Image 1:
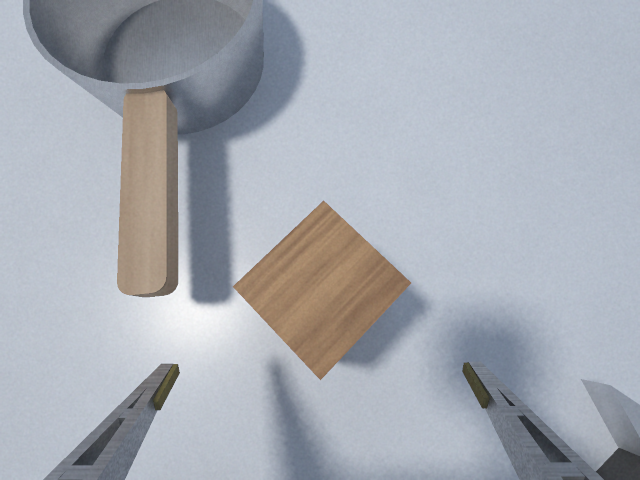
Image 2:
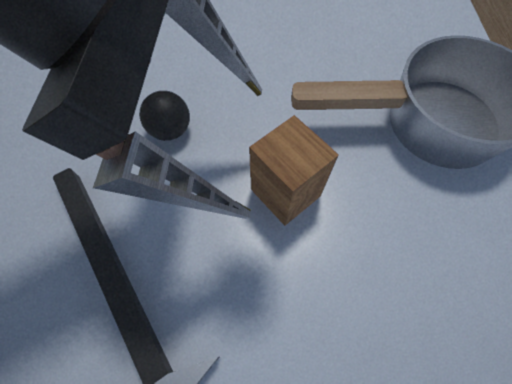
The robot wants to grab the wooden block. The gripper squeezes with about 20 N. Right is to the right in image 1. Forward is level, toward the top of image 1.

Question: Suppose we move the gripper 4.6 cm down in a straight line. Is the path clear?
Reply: Yes
